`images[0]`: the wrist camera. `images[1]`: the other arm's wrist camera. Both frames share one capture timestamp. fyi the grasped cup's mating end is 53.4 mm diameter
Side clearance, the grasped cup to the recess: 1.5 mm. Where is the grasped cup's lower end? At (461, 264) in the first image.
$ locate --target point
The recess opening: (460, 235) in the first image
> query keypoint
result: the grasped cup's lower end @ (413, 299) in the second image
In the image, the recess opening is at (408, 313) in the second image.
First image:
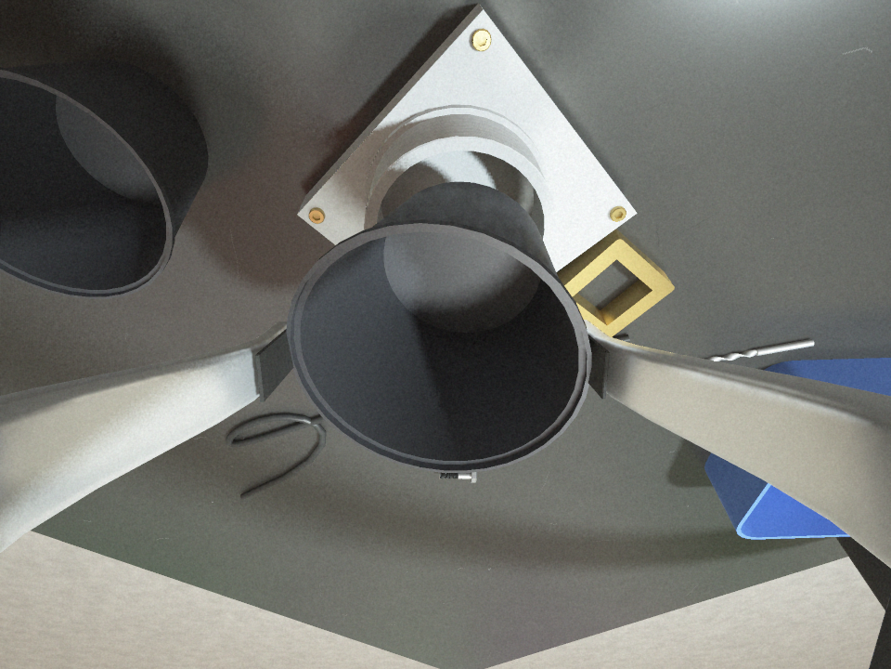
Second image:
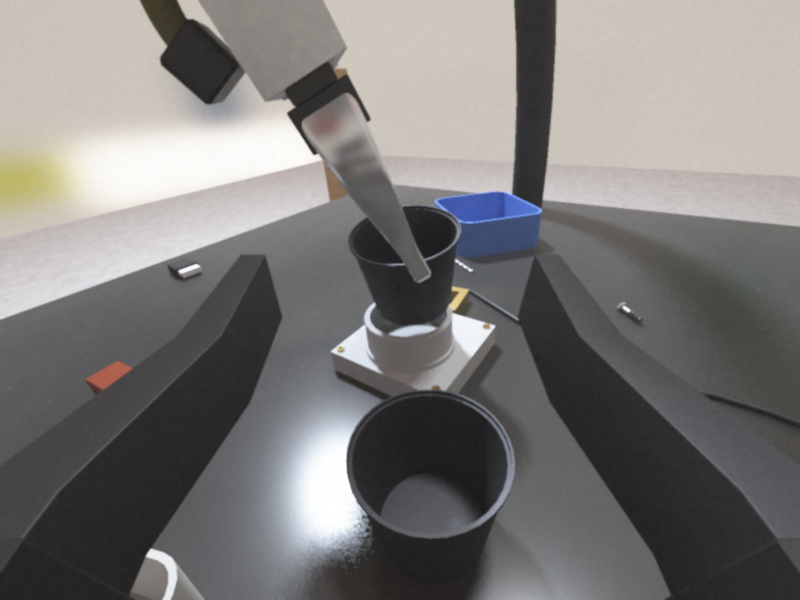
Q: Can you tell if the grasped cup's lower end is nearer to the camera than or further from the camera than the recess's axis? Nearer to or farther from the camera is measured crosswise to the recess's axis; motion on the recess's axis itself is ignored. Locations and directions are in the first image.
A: further
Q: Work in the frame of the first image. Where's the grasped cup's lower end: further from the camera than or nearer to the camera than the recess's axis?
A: further
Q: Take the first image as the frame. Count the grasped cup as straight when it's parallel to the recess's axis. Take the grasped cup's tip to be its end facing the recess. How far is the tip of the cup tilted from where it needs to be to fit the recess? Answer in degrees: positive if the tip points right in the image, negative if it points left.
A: +9°
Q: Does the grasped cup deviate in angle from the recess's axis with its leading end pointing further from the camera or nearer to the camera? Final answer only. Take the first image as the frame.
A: further
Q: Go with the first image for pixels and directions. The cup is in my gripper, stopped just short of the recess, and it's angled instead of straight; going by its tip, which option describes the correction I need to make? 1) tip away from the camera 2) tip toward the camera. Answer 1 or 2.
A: 2
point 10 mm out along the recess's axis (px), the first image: (461, 250)
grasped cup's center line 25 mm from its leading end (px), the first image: (451, 303)
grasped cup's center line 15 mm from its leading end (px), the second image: (410, 282)
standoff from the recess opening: 11.5 mm
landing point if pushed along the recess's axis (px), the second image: (413, 312)
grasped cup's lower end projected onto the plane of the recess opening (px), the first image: (460, 246)
